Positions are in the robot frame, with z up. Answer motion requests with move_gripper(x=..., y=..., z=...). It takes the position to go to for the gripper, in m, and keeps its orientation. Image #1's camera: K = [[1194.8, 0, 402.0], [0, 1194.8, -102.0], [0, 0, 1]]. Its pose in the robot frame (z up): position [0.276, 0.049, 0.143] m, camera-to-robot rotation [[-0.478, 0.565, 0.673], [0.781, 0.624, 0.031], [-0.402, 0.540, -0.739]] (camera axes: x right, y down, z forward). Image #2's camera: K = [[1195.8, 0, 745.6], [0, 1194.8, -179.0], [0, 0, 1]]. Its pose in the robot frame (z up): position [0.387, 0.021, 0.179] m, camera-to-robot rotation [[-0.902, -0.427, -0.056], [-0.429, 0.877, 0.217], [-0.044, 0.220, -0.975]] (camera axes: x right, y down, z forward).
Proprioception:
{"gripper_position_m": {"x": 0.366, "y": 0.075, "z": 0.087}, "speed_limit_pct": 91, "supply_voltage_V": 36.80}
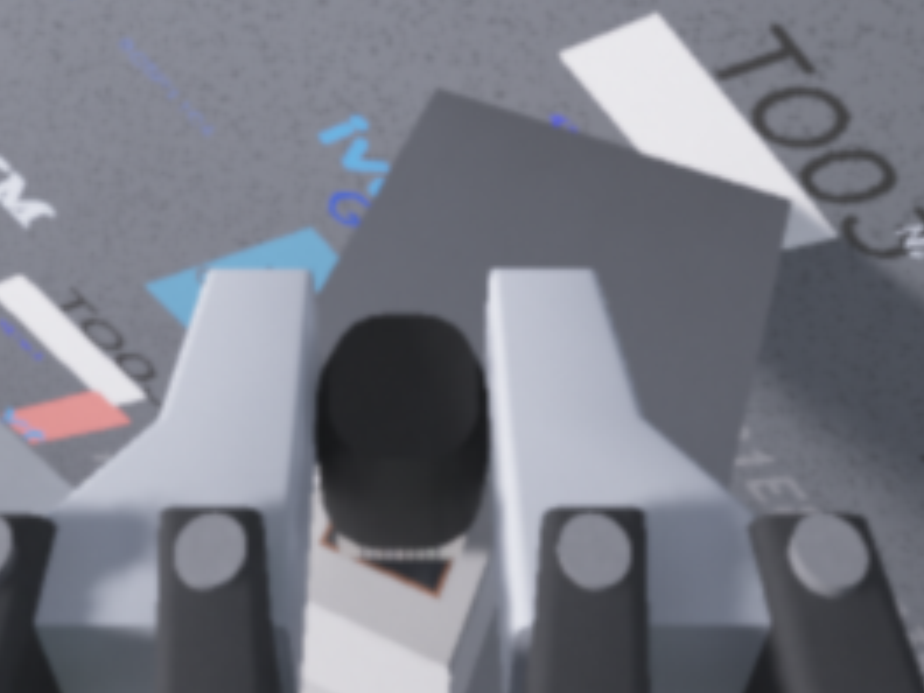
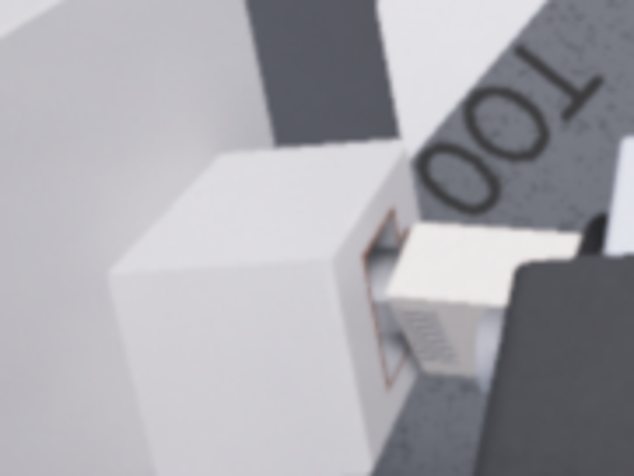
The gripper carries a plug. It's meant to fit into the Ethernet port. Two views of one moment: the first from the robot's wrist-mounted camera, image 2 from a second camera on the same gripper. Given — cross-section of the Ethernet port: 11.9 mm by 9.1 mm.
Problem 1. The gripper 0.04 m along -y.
move_gripper(x=0.366, y=0.035, z=0.087)
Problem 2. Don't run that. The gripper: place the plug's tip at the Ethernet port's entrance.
move_gripper(x=0.368, y=0.076, z=0.087)
